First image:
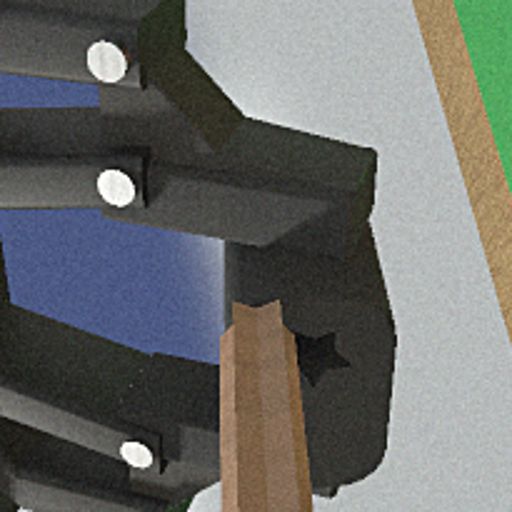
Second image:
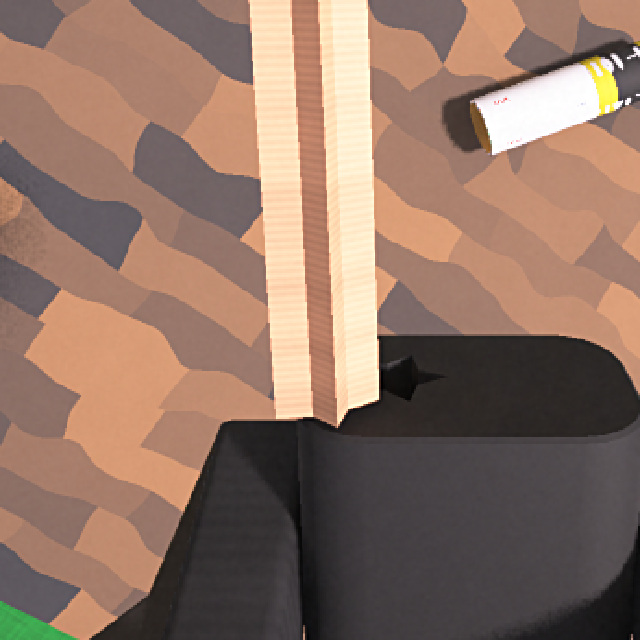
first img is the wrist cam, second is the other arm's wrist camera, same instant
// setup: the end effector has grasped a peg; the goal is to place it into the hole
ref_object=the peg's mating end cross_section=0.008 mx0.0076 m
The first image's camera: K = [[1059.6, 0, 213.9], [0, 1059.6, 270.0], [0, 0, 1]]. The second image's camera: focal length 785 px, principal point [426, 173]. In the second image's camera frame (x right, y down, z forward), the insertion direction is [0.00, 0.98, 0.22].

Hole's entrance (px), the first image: [314, 356]
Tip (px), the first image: [256, 325]
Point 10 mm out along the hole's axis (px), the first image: [322, 417]
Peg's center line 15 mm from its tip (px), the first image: [262, 418]
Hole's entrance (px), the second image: [394, 376]
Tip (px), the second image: [325, 402]
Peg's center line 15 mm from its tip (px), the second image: [316, 215]
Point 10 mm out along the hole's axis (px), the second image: [393, 265]
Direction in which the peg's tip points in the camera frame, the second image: [0.01, 0.97, 0.22]
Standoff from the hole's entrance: 1.1 mm
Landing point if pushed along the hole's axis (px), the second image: [325, 415]
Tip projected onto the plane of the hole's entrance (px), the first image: [256, 319]

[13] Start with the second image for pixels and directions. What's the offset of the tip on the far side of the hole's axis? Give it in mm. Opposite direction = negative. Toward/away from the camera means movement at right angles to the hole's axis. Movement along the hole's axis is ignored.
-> -5.9

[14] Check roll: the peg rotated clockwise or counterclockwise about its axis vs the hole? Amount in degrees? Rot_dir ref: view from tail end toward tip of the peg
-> 1.4° counterclockwise

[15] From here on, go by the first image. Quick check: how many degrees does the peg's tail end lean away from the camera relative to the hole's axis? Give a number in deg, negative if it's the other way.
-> -0.8

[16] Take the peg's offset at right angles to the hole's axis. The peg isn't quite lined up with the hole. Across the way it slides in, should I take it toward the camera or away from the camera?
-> away

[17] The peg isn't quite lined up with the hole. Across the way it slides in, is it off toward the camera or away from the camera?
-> toward
